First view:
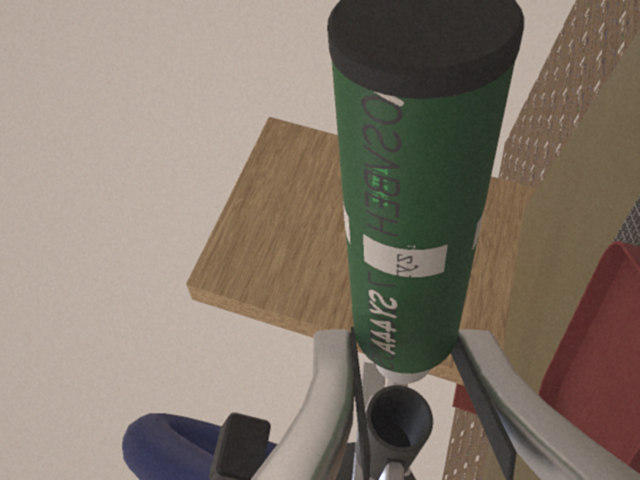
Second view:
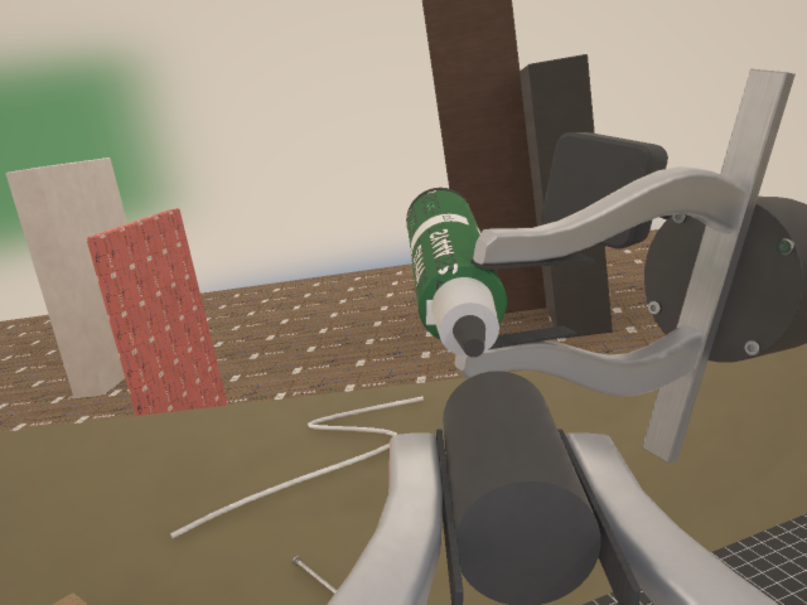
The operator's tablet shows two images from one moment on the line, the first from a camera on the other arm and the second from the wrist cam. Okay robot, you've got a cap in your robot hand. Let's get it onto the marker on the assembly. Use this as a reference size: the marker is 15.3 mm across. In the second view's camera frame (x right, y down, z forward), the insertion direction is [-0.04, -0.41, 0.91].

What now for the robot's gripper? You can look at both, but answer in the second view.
Swing the cap's back end 8° away from the viewer, pivoting on its leading end. Then guide it straight on.
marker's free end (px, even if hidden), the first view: (402, 373)
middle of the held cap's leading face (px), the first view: (399, 417)
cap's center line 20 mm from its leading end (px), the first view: (390, 437)
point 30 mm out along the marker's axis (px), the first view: (399, 419)
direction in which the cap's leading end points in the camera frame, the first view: [0.03, -0.58, -0.81]
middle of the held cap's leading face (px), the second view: (495, 419)
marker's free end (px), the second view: (474, 348)
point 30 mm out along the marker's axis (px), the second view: (495, 426)
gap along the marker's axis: 27 mm
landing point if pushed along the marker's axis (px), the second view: (475, 348)
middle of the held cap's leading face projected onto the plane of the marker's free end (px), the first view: (402, 374)
